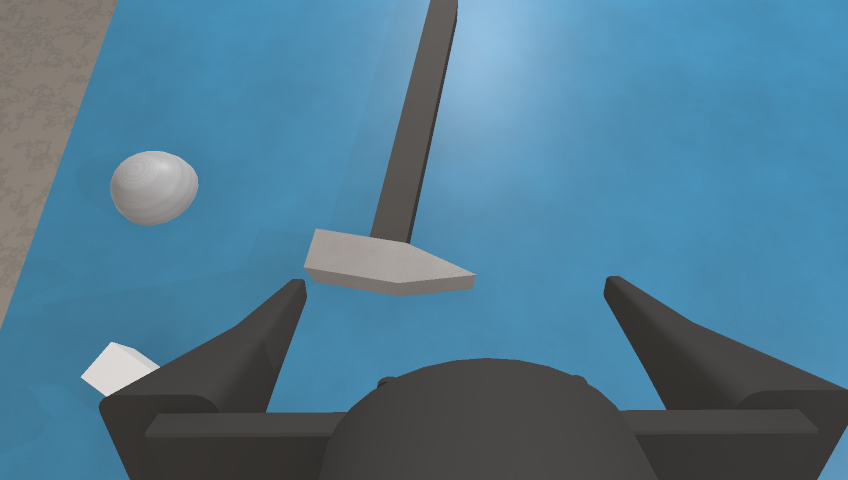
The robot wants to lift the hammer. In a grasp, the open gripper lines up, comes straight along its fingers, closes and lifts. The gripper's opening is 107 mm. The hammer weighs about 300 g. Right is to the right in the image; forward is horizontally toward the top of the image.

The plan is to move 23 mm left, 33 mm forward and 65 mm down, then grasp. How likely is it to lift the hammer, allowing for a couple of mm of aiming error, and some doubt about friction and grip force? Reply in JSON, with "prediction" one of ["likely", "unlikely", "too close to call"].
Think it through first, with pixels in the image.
Open fingertips: (300, 269) and (503, 267)
Their height above the table: 12 mm
Way in: clear.
The fingers overlap it by 15 mm from their tips.
Width at the pads: 86 mm
Once gripped, the pads press on it head-on.
Weight: about 300 g
Center of mass: (384, 241)
The pads can hold that.
Answer: {"prediction": "likely"}
